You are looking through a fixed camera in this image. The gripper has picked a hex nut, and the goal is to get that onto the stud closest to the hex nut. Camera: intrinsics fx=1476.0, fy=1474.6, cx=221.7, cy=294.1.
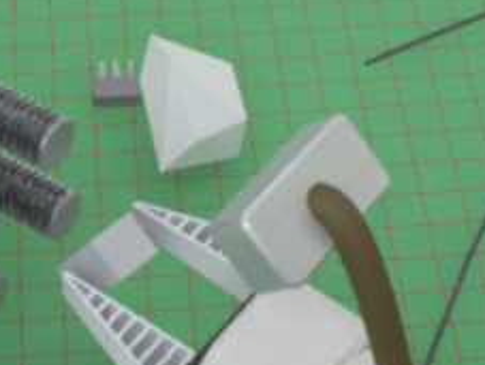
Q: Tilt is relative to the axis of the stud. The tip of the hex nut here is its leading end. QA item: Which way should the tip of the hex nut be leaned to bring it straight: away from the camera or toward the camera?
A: The tip should be leaned 23° away from the camera.

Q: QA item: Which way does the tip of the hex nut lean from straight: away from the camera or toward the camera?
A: The tip leans 23° toward the camera.

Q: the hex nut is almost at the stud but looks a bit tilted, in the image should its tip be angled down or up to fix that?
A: its tip should be angled down.

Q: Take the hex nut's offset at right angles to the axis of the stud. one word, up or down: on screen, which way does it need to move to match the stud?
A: up

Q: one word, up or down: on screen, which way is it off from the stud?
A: down

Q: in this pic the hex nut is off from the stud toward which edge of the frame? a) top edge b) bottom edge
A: b

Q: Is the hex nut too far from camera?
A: Yes

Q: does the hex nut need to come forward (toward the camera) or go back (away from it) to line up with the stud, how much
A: forward, 4.7 mm
